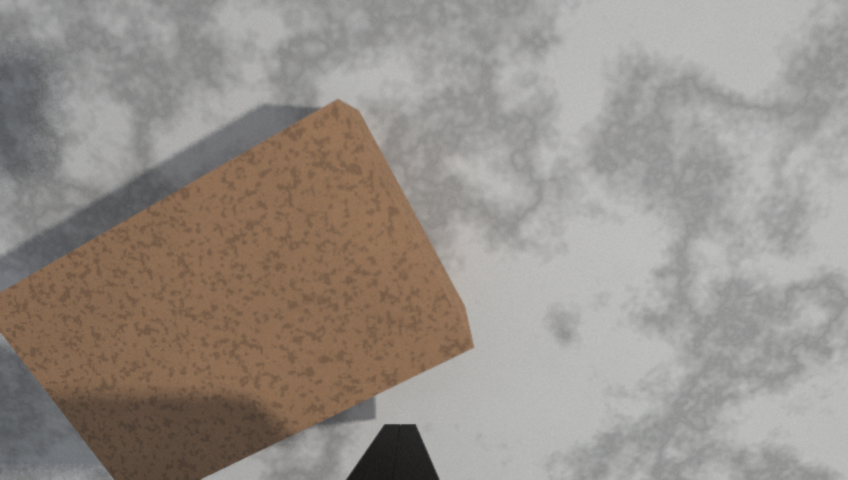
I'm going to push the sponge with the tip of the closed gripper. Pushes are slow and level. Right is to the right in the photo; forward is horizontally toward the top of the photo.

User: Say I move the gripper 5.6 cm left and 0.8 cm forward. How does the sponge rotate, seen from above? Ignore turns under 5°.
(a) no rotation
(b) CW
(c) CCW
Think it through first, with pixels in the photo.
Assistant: The push goes from [400, 433] to [216, 409].
In the photo, it goes mostly left.
The center of mass is at [250, 305].
The push's line passes below the center of mass.
Pushing left, below the center of mass, turns it clockwise.
Answer: b
